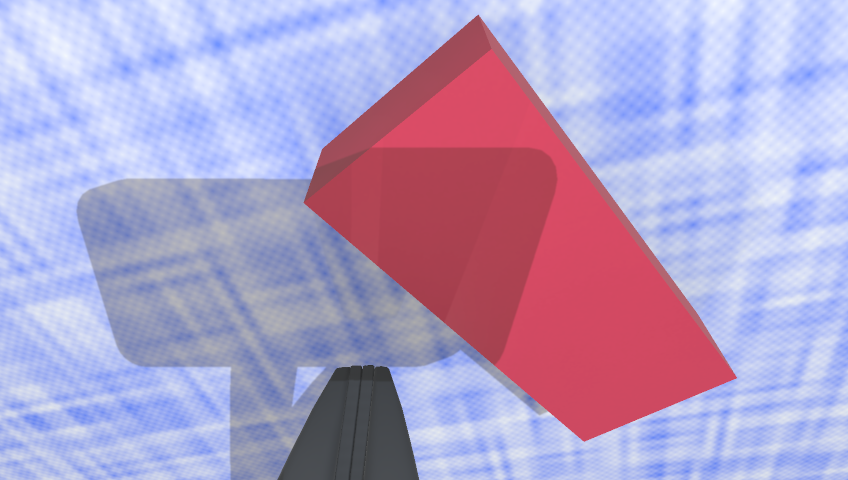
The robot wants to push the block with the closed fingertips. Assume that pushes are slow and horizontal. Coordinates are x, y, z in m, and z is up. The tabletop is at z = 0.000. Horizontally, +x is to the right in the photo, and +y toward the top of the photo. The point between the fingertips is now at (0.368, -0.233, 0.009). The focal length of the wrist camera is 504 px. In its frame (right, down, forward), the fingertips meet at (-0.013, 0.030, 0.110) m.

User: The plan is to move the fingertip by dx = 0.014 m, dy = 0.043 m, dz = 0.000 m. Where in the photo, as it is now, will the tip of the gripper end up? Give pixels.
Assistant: (428, 211)

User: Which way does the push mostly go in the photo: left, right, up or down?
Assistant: up

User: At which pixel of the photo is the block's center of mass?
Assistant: (541, 269)

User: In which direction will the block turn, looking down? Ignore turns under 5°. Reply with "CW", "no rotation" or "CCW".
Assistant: CW
